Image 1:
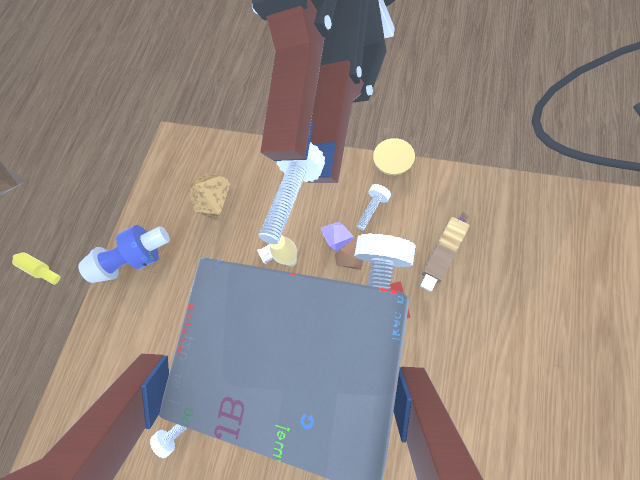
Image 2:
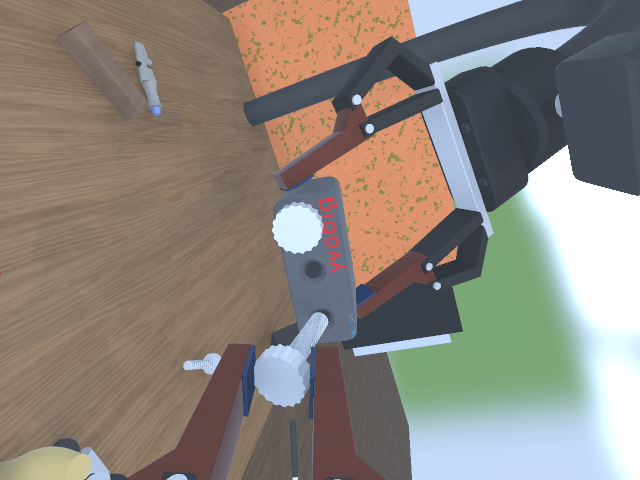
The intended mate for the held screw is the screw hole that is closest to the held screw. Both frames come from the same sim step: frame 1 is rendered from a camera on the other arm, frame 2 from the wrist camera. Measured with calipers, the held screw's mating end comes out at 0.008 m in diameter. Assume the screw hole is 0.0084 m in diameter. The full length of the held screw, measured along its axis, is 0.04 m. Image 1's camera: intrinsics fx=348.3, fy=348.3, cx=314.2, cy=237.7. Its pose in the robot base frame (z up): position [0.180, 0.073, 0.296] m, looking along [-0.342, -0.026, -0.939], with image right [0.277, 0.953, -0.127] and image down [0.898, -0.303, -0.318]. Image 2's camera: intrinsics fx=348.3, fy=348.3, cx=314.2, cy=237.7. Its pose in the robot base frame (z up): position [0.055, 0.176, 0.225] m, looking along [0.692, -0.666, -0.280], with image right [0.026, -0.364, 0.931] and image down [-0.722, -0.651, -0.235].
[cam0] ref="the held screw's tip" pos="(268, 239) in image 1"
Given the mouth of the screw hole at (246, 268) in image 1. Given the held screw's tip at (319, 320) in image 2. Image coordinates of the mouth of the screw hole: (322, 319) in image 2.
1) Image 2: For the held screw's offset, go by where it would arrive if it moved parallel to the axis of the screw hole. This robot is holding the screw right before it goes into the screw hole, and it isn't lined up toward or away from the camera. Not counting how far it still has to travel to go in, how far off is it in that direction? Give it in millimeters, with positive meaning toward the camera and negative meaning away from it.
+6 mm

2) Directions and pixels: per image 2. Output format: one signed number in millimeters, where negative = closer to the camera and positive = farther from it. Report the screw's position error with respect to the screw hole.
-6
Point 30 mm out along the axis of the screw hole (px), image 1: (264, 192)
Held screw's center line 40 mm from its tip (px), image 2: (278, 381)
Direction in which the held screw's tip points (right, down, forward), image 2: [0.35, -0.28, 0.89]
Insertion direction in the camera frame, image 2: [0.10, -0.30, 0.95]
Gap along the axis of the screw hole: 12 mm
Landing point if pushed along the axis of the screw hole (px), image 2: (322, 306)
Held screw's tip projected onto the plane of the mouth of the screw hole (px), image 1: (261, 270)

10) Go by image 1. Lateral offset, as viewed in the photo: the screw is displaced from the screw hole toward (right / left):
Right

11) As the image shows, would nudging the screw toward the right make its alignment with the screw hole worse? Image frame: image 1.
Yes
